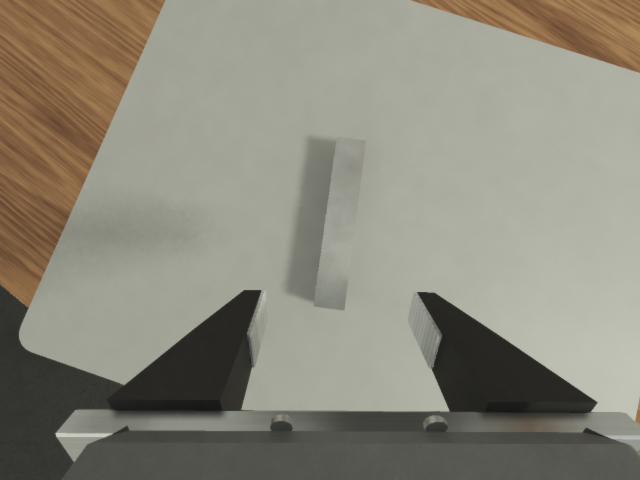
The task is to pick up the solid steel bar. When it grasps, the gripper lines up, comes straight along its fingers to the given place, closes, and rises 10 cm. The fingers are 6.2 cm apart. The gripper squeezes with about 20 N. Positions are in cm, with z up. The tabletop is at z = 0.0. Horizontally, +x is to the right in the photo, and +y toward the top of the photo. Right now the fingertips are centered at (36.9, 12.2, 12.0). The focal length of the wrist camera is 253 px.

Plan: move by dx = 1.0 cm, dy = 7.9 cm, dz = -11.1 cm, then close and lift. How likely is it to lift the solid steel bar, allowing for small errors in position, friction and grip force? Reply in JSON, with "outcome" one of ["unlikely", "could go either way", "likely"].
{"outcome": "likely"}

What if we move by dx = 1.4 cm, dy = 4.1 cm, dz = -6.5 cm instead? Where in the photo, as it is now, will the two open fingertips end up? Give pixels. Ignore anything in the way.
(305, 230) and (393, 231)

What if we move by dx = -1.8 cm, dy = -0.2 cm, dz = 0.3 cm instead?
(221, 310) and (369, 312)
